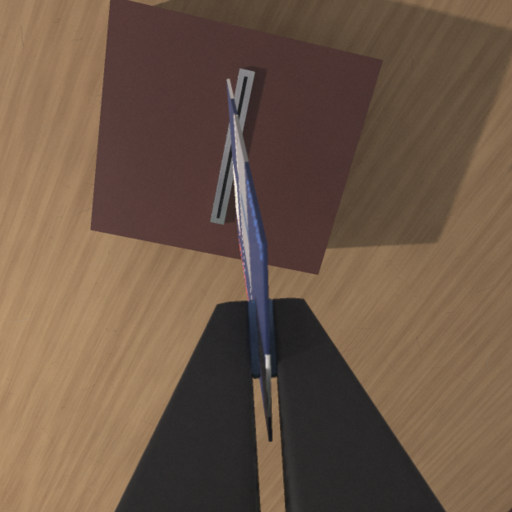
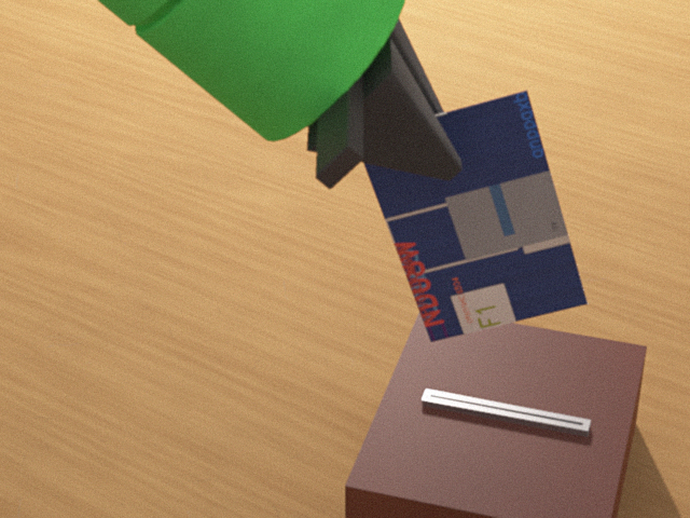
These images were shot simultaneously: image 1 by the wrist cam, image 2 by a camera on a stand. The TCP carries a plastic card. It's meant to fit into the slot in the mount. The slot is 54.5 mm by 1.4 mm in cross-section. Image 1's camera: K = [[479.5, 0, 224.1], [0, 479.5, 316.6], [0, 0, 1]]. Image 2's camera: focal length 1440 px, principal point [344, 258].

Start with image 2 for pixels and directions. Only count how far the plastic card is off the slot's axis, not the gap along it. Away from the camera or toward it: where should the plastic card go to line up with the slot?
Away from it

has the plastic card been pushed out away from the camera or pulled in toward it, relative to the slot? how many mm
pulled in toward the camera, 1 mm

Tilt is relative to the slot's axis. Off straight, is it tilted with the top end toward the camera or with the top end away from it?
Top toward

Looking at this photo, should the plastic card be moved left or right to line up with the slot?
It should be moved right.

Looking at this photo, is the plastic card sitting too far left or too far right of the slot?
It's sitting too far left.

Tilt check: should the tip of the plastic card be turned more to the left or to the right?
left

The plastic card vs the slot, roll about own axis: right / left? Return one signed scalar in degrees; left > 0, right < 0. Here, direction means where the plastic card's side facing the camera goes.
-17

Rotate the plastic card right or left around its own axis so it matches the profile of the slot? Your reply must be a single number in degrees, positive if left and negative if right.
17

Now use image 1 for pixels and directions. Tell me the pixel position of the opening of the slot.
[231, 151]

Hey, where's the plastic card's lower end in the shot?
[234, 167]

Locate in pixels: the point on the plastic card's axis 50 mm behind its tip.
[249, 255]

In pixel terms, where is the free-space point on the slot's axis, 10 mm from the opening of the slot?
[231, 154]

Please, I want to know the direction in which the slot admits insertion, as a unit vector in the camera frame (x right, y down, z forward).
[0.01, -0.42, 0.91]

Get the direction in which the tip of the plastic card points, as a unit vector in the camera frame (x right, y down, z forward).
[-0.06, -0.67, 0.74]

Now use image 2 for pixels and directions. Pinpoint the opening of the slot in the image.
[505, 409]

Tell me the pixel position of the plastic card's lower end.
[508, 323]

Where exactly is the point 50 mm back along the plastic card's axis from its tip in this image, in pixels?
[470, 207]

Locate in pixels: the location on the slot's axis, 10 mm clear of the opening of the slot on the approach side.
[507, 387]

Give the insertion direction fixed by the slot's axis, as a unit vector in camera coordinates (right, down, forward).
[0.01, 0.82, 0.58]

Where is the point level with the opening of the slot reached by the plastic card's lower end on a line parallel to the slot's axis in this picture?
[502, 411]

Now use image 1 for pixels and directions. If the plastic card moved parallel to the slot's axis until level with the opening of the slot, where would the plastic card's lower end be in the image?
[233, 154]
